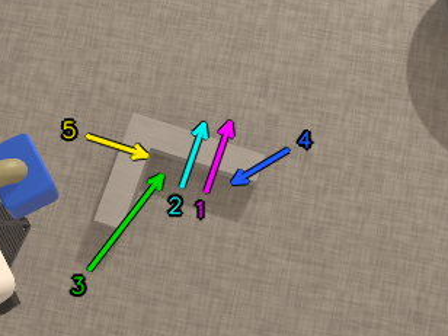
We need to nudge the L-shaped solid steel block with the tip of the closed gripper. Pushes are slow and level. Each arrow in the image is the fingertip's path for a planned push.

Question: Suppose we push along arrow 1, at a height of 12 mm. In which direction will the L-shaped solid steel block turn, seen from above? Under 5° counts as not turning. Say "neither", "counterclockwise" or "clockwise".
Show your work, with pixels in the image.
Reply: The push goes from (206, 191) to (229, 123).
In the image, it goes mostly up.
The center of mass is at (167, 163).
The push's line passes right of the center of mass.
Pushing up, right of the center of mass, turns it counterclockwise.
Answer: counterclockwise
